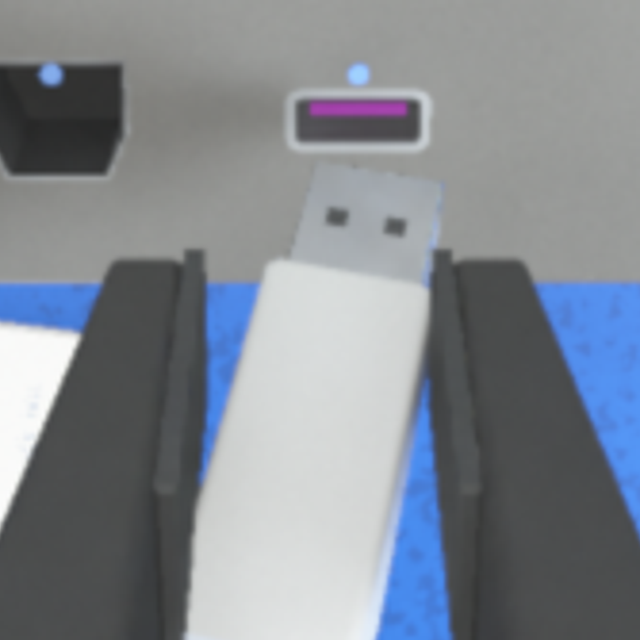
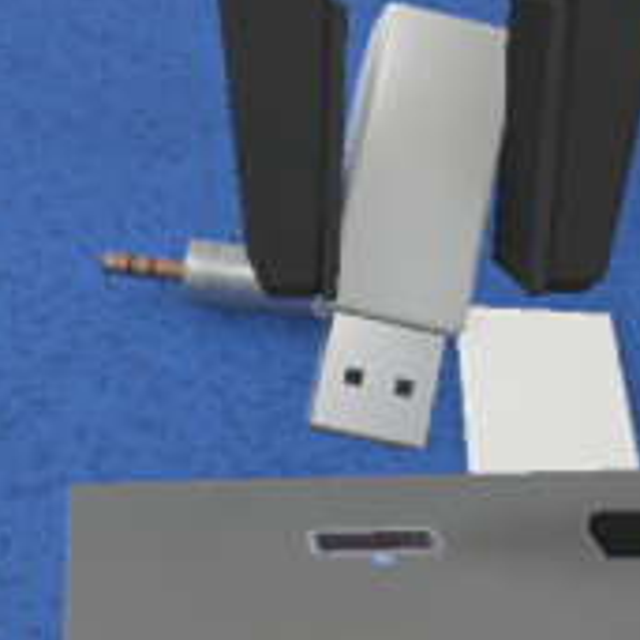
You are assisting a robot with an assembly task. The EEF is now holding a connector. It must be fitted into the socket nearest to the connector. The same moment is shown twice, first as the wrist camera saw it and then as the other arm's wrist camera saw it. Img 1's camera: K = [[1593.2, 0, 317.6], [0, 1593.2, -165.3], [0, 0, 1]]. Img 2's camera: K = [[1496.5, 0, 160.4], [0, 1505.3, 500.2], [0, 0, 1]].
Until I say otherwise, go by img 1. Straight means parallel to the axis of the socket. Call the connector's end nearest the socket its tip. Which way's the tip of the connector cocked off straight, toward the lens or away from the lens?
Toward
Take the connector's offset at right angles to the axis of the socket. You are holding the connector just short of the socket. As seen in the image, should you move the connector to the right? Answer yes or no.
No
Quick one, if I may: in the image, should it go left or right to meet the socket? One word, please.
left
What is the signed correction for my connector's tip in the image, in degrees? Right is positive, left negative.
-14°
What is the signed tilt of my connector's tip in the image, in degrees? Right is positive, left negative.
14°
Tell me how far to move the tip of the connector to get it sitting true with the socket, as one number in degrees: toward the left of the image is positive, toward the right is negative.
14°
